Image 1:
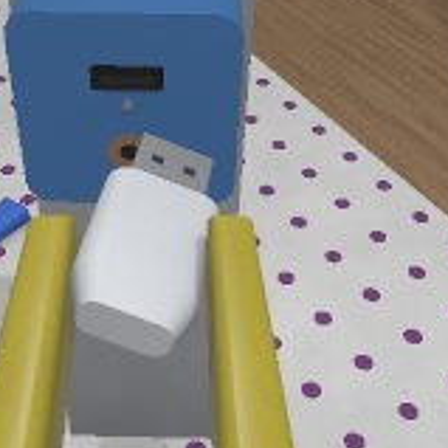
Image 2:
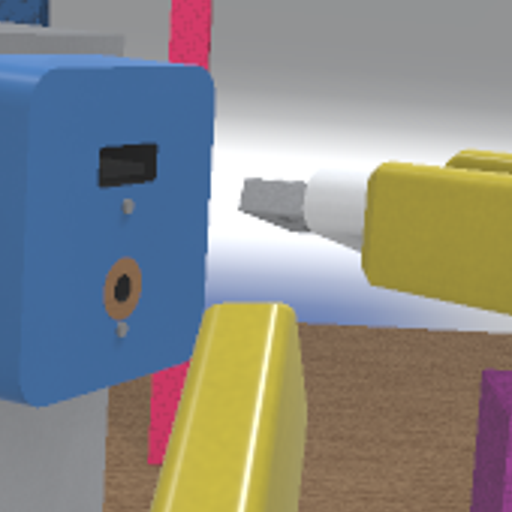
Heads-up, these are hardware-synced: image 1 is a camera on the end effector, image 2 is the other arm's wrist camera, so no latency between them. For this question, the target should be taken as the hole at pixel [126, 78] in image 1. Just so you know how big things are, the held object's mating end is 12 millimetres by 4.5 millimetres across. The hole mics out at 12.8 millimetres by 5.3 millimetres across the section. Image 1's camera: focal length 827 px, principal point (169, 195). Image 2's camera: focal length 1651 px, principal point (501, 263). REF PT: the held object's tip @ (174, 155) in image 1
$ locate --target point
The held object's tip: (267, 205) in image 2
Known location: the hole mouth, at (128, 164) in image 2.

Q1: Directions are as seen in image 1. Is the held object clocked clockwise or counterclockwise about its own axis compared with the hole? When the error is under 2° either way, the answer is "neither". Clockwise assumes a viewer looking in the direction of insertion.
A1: clockwise

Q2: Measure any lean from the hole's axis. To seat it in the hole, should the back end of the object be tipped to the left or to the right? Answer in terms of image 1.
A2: right

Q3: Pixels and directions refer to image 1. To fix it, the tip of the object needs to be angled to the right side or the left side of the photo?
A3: It needs to be angled to the left side.

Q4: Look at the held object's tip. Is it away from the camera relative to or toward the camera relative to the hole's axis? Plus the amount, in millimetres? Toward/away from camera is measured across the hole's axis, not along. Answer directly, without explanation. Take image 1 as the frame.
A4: away, 3.3 mm

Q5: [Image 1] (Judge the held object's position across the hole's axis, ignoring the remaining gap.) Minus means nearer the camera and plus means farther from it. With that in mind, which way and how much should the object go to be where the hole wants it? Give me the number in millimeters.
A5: -3.3 mm

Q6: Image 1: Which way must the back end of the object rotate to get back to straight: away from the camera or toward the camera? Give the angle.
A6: Away from the camera, 3.5°

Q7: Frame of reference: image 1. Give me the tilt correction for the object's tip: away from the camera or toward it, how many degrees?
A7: Toward the camera, 3.5°

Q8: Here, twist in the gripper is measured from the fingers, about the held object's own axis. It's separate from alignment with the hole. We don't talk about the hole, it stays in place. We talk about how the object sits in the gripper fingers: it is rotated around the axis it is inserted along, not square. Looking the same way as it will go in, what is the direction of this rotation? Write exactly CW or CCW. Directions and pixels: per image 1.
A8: CW

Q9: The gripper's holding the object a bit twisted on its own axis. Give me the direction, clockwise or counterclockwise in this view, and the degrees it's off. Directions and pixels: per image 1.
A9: Clockwise, 19.2°

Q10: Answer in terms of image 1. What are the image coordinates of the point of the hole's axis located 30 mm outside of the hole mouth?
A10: (112, 193)

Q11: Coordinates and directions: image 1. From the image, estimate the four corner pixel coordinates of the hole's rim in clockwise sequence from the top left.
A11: (88, 65), (163, 66), (163, 91), (90, 90)

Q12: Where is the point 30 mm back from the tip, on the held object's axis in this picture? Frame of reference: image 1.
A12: (137, 282)

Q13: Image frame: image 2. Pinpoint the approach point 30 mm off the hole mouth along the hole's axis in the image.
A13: (331, 193)

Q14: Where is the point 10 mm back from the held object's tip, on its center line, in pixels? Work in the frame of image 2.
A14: (329, 210)

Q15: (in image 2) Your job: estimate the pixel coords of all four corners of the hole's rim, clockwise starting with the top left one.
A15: (99, 147), (157, 142), (155, 181), (97, 188)

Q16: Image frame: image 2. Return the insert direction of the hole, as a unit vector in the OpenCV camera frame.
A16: [-0.92, -0.14, 0.37]

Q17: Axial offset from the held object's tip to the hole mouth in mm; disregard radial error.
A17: 16.0 mm

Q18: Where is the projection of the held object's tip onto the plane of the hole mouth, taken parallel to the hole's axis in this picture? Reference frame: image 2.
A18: (165, 190)

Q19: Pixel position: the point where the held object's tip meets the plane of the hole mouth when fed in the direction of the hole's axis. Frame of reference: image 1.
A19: (177, 98)

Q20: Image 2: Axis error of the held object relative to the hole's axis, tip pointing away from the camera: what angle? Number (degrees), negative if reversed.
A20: 8.7

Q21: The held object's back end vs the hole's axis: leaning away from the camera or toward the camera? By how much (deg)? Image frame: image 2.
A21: toward, 8.7°
